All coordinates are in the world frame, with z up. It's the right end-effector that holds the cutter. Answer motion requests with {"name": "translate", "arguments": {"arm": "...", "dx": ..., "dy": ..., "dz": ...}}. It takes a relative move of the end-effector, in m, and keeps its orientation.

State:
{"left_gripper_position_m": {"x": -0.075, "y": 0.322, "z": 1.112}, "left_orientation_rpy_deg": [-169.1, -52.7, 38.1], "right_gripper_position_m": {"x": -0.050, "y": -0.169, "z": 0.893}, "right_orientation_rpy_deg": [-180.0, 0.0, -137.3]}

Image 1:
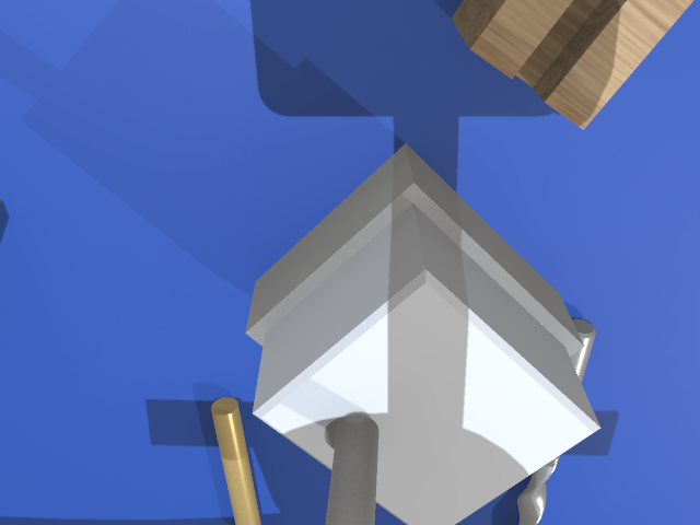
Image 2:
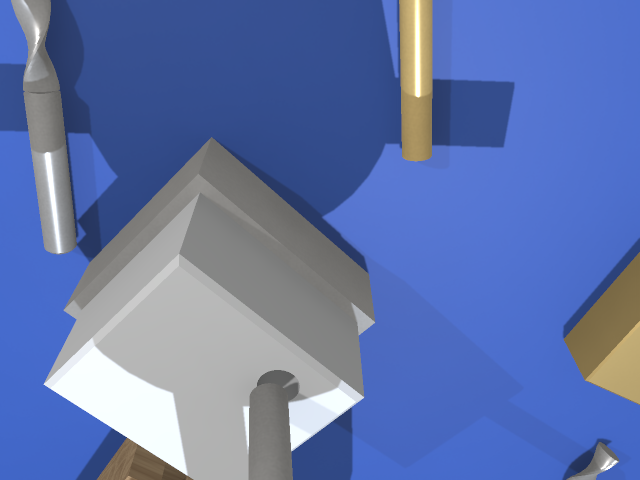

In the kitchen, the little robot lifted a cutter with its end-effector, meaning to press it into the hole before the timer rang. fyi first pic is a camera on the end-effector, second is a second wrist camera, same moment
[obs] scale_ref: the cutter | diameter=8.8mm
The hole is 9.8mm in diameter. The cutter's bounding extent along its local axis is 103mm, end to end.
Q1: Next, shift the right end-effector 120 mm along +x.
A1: {"name": "translate", "arguments": {"arm": "right", "dx": 0.120, "dy": 0.000, "dz": 0.000}}
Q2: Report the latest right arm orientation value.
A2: [-180.0, 0.0, -137.3]
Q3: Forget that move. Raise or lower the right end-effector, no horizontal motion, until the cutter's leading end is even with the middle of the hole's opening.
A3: {"name": "translate", "arguments": {"arm": "right", "dx": 0.000, "dy": 0.000, "dz": 0.000}}
